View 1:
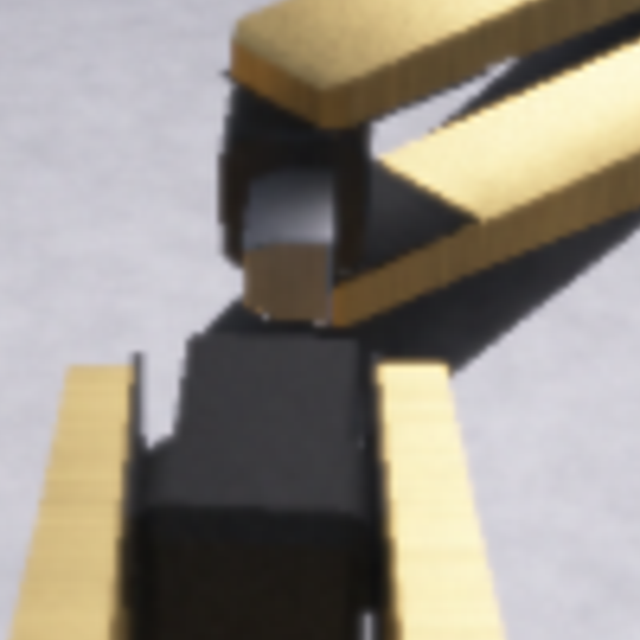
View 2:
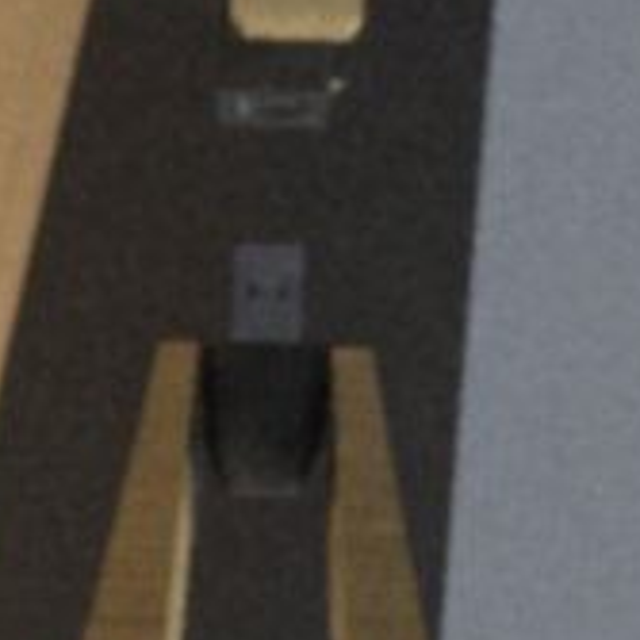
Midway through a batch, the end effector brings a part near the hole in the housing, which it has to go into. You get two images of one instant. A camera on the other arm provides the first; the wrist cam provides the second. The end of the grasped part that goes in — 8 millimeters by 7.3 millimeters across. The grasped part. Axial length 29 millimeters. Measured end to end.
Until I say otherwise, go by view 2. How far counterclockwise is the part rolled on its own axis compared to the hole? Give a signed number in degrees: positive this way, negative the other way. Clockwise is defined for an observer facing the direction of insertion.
0
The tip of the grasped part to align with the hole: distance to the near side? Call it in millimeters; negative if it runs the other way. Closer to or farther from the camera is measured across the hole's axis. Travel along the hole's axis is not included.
0.0
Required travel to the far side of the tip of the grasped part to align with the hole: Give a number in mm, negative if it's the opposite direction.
0.0
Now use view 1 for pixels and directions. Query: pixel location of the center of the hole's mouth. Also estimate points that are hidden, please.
[272, 410]
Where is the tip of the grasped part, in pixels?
[285, 281]
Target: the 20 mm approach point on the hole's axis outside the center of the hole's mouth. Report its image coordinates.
[287, 269]
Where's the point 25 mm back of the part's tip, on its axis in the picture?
[301, 135]
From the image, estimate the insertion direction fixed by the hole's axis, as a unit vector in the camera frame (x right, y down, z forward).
[-0.07, 0.60, -0.80]
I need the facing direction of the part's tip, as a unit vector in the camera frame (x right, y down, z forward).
[-0.07, 0.60, -0.80]
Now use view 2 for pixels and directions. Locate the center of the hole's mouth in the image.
[273, 109]
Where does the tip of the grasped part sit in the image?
[268, 252]
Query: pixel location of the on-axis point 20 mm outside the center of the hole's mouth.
[268, 267]
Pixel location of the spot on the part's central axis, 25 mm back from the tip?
[262, 456]
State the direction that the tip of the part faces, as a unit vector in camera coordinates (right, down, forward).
[0.03, -0.99, 0.13]
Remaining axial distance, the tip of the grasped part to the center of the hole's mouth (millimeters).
18.1 mm
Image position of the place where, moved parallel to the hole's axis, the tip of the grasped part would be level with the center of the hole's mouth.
[273, 109]
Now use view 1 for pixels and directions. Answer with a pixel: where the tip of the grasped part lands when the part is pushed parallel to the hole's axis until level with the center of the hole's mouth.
[272, 409]
